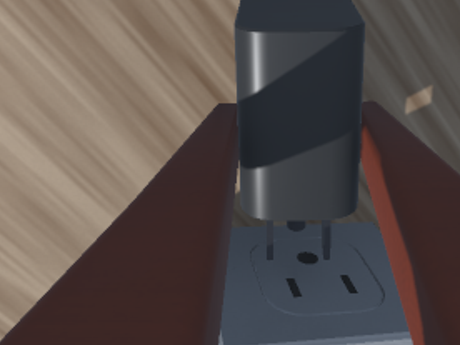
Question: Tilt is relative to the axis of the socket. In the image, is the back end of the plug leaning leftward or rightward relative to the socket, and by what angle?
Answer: Leftward, 6°
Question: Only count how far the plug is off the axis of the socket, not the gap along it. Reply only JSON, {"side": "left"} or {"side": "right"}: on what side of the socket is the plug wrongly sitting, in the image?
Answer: {"side": "left"}
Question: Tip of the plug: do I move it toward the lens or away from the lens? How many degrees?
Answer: Toward the lens, 3°
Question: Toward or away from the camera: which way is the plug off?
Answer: Away from the camera
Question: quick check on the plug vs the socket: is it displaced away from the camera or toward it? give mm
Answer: away from the camera, 7 mm
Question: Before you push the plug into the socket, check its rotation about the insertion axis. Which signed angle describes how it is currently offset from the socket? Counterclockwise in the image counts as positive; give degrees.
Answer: -13°
